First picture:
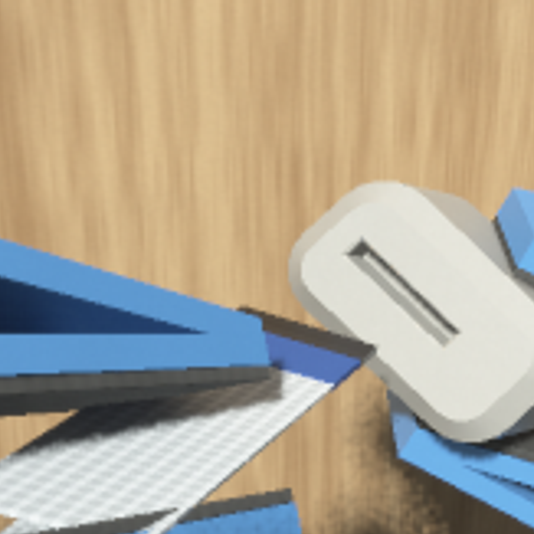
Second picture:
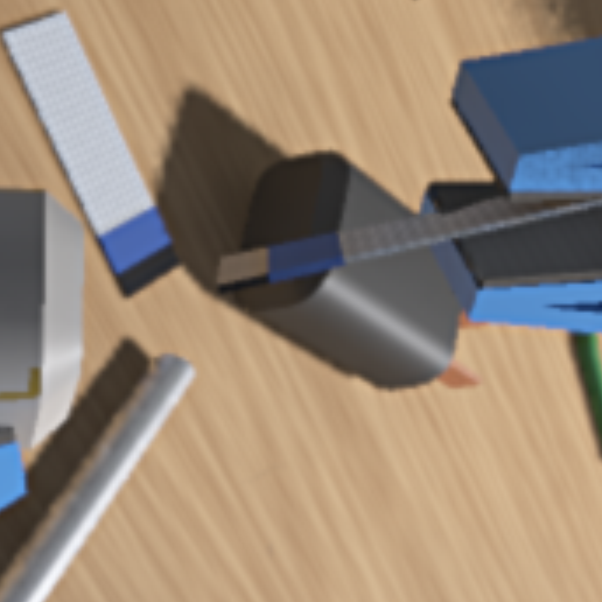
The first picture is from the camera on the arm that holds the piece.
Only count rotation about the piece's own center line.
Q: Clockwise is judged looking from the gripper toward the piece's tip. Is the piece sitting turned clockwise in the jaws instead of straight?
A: yes

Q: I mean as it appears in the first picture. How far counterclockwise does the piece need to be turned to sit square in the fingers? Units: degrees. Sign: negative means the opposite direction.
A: 30

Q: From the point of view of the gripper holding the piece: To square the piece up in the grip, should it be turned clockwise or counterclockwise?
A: counterclockwise

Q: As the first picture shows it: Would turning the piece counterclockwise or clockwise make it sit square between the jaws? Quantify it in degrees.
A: 30° counterclockwise

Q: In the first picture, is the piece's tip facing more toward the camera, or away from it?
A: away
